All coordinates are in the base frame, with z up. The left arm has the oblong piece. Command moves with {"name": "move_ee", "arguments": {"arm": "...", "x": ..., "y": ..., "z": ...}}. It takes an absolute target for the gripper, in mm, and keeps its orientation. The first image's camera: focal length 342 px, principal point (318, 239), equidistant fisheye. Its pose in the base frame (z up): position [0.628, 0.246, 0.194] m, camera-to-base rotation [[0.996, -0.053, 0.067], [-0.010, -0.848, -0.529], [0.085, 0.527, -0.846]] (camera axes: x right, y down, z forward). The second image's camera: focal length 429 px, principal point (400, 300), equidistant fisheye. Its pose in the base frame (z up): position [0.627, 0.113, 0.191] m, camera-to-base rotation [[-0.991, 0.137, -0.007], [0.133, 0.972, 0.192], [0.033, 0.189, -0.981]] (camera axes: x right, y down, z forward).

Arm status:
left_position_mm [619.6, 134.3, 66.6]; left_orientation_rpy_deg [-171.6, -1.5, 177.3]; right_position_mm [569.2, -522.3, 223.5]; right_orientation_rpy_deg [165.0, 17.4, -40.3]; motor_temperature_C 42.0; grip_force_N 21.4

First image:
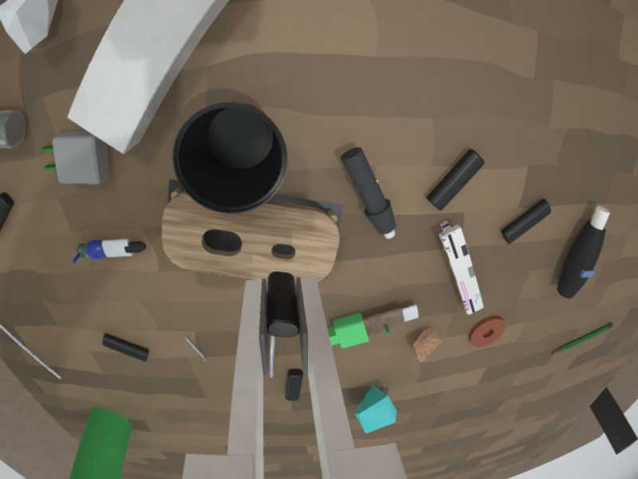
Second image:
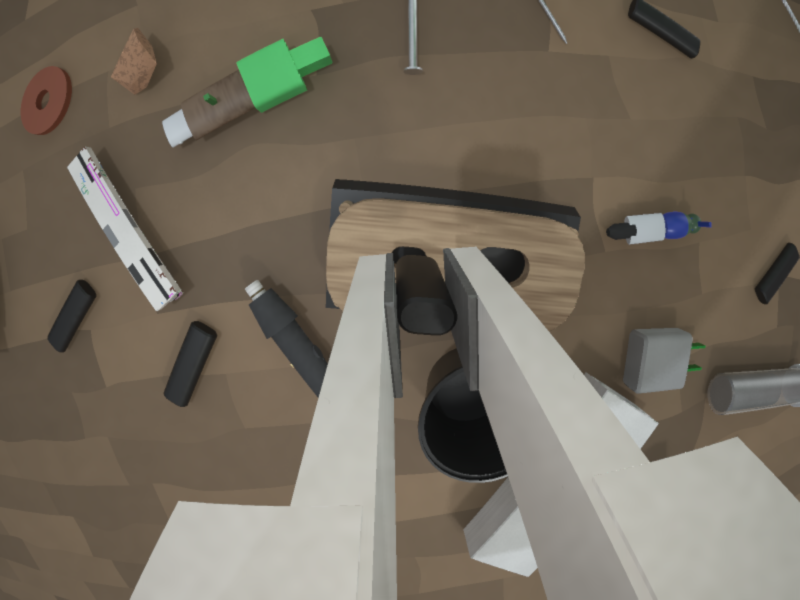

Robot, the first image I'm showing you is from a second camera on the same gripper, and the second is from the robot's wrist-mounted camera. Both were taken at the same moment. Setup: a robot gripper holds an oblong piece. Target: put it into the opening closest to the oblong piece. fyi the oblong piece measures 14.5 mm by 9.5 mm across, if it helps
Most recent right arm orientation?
[165.0, 17.4, -40.3]
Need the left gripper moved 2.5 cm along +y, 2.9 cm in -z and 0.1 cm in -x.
{"name": "move_ee", "arguments": {"arm": "left", "x": 618.6, "y": 159.3, "z": 37.6}}
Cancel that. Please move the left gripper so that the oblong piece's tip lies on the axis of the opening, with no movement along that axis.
{"name": "move_ee", "arguments": {"arm": "left", "x": 621.7, "y": 137.3, "z": 66.1}}
